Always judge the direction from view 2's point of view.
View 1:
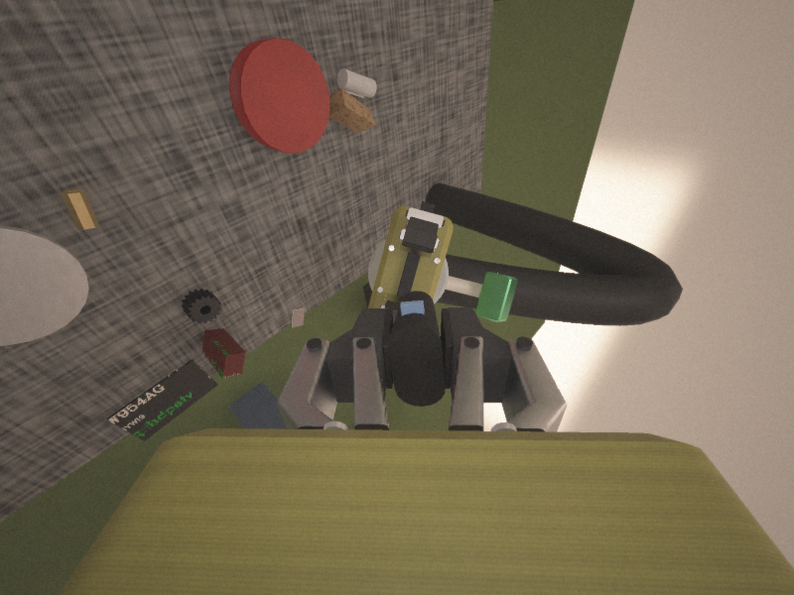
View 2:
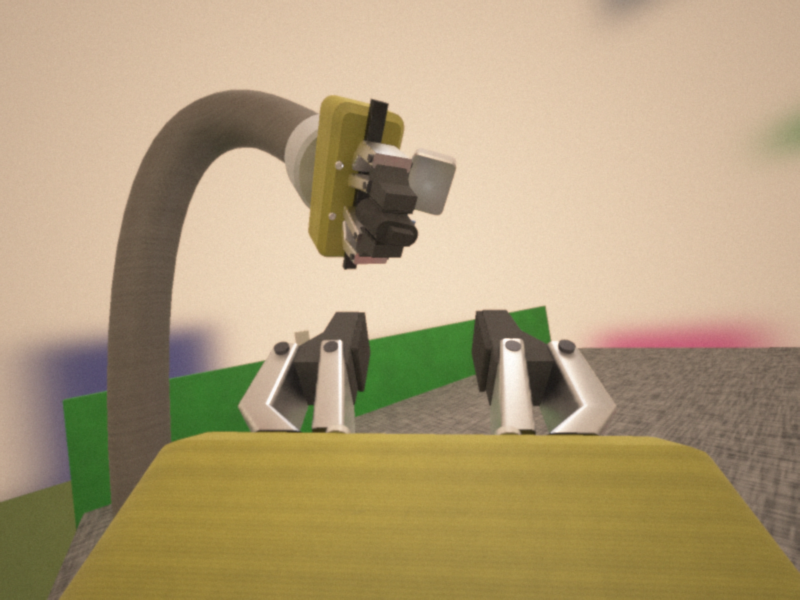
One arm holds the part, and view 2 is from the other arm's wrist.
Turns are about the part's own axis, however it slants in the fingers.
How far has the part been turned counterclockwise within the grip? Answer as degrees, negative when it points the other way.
-6
